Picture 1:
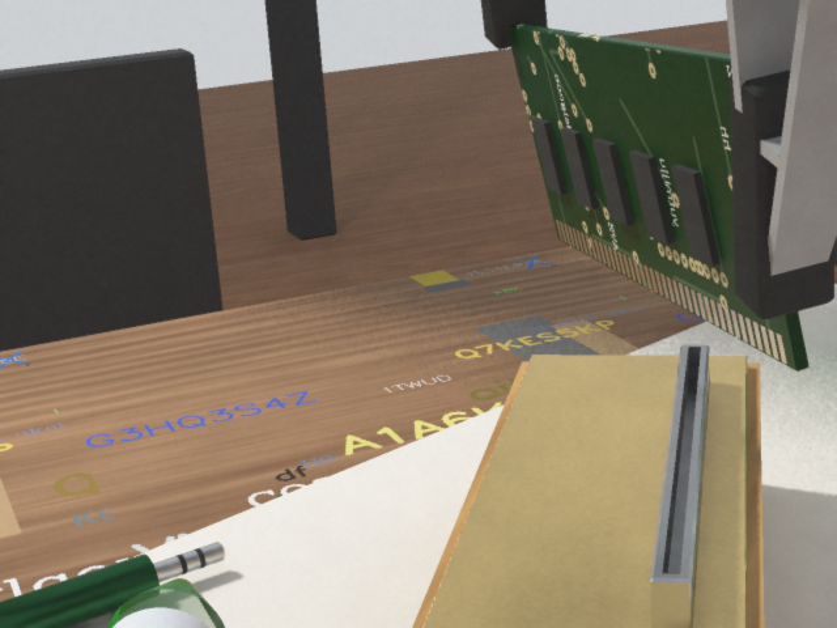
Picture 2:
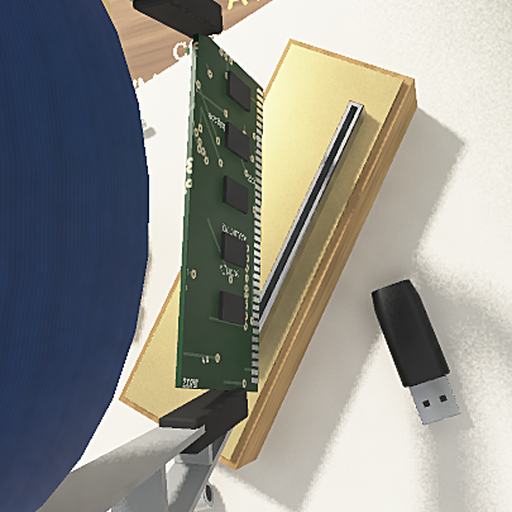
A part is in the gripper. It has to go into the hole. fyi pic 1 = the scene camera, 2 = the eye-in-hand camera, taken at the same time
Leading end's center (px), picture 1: (660, 292)
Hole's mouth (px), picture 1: (685, 440)
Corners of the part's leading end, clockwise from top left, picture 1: (562, 242), (571, 239), (801, 363), (788, 368)
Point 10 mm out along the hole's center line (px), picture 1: (684, 377)
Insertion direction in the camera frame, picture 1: [0.07, 0.95, 0.30]
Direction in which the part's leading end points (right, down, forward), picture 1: [0.26, 0.92, 0.28]
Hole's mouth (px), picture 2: (297, 229)
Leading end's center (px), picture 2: (258, 231)
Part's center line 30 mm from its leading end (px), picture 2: (201, 201)
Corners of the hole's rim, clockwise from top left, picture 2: (349, 109), (356, 111), (244, 354), (237, 350)
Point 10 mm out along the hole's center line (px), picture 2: (290, 223)
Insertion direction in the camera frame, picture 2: [0.30, 0.21, 0.93]
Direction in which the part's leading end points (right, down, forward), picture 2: [0.46, 0.25, 0.85]
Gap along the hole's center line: 25.2 mm
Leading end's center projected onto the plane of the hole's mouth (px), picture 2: (280, 246)
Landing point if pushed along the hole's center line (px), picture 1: (664, 458)
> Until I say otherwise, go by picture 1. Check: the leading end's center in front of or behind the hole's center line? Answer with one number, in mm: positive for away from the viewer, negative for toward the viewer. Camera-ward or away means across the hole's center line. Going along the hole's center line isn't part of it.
-6.7
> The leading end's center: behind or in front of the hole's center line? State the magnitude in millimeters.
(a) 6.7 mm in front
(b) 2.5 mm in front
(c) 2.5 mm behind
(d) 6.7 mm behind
a
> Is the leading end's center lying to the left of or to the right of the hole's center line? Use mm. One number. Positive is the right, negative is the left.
-3.1
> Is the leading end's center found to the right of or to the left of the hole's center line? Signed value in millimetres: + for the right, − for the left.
-3.1
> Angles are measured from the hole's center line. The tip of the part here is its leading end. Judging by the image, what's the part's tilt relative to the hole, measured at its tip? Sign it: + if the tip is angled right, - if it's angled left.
11°
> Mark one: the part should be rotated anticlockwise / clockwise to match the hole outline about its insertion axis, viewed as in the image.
clockwise
